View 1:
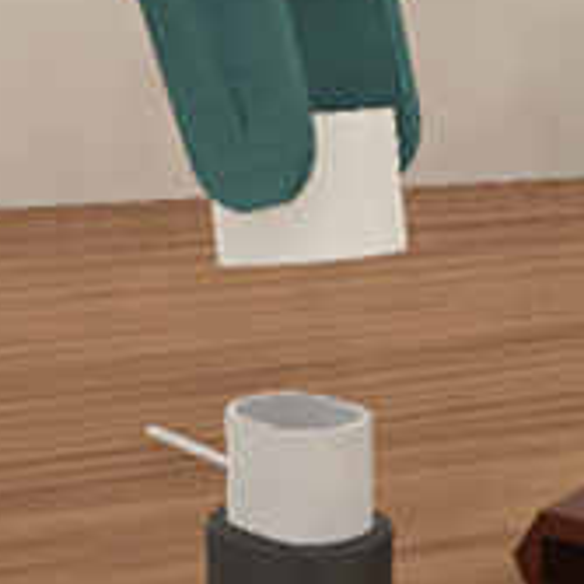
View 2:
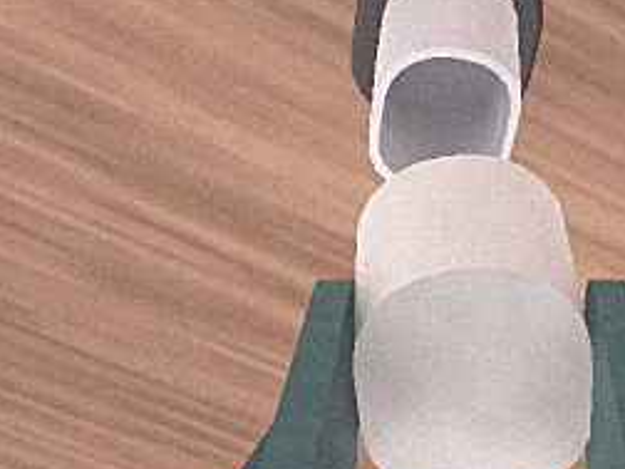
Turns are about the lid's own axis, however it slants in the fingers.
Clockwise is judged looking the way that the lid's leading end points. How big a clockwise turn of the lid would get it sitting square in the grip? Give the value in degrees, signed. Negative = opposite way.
4
